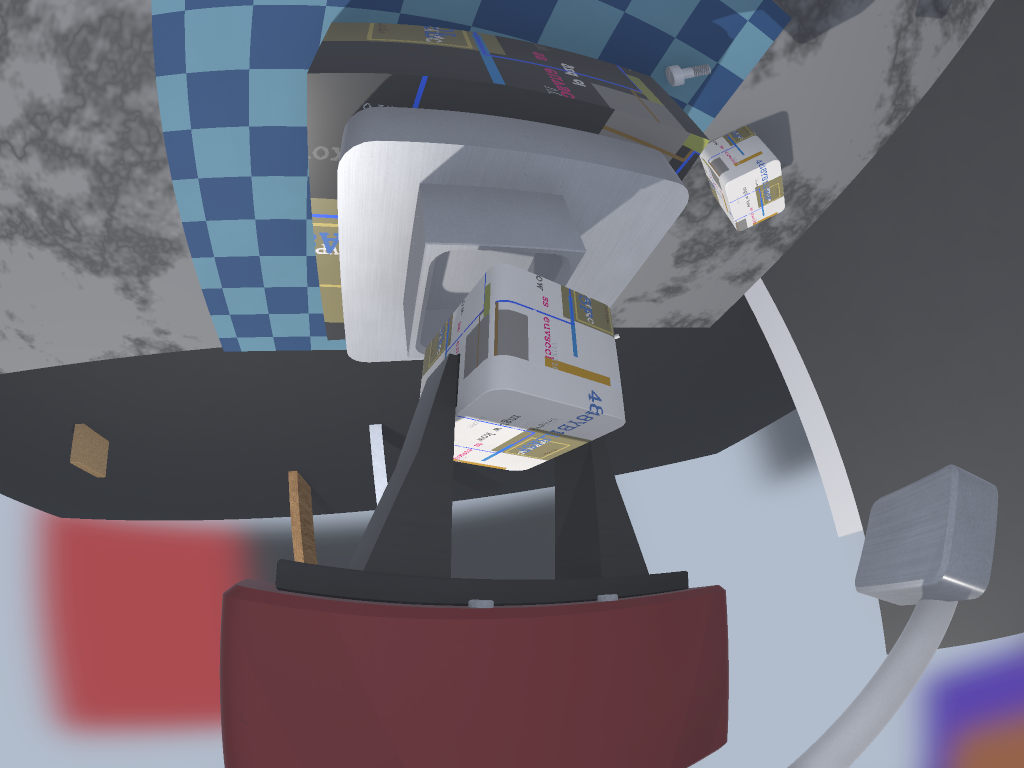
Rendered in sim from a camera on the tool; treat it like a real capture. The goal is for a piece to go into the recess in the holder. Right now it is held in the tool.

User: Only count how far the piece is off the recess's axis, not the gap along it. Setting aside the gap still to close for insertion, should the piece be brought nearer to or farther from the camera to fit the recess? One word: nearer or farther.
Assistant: farther
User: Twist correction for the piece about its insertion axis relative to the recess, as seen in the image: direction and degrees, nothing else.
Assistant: counterclockwise 15°
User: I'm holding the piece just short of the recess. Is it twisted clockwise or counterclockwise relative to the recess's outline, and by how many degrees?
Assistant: Clockwise, 15 degrees.
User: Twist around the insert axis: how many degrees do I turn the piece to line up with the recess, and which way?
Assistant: 15°, counterclockwise
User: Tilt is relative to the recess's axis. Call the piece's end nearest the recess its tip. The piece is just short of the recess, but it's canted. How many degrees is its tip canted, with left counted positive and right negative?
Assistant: -11°
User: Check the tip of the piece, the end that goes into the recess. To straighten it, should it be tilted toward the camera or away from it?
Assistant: Toward the camera
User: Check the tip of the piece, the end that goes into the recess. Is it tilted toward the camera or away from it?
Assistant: Away from it
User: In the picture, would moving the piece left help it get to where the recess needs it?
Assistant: Yes
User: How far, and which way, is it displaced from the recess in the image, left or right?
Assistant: 6.4 mm right
